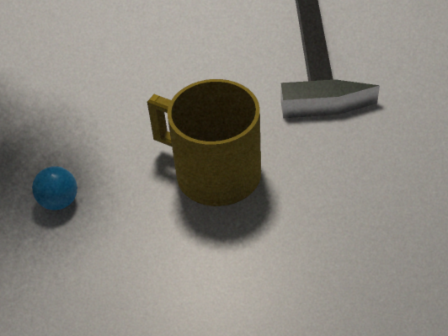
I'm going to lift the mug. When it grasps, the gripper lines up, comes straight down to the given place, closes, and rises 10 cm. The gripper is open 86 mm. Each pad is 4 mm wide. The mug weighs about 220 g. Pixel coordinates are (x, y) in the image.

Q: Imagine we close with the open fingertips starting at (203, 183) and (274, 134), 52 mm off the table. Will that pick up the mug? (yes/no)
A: no
